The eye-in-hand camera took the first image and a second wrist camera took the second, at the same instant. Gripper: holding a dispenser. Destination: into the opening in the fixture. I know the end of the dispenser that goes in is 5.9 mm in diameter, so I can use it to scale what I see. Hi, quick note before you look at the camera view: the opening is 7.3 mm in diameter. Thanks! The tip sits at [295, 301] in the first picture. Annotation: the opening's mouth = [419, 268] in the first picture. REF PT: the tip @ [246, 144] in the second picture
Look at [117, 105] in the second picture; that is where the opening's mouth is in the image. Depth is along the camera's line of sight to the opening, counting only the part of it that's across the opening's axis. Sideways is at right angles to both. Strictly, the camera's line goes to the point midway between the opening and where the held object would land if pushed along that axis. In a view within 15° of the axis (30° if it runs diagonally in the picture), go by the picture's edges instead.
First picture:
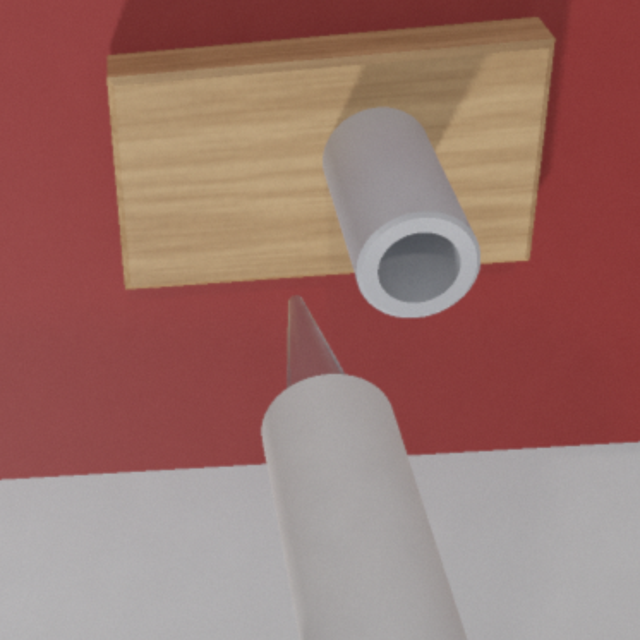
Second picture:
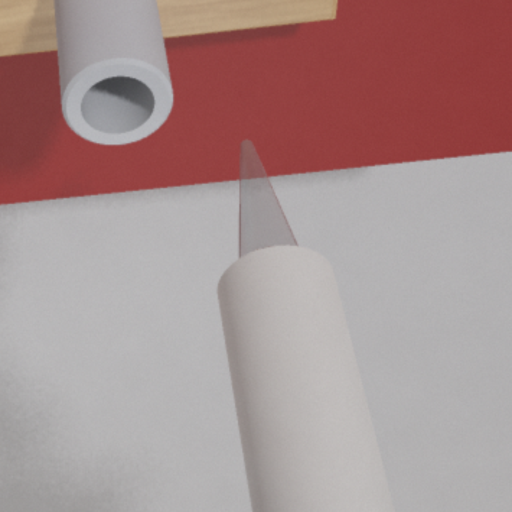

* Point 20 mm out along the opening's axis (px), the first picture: [469, 398]
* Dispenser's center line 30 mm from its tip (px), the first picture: [355, 539]
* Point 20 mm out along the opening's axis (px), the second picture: [136, 258]
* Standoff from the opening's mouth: 6.1 mm
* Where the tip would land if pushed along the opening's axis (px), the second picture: [236, 102]
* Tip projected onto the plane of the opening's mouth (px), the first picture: [287, 265]
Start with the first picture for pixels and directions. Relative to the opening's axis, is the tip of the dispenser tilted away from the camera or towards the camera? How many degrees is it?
Towards, 1°
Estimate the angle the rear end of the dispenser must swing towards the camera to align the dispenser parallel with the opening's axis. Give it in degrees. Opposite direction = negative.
1
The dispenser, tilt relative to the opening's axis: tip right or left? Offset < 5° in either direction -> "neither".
neither
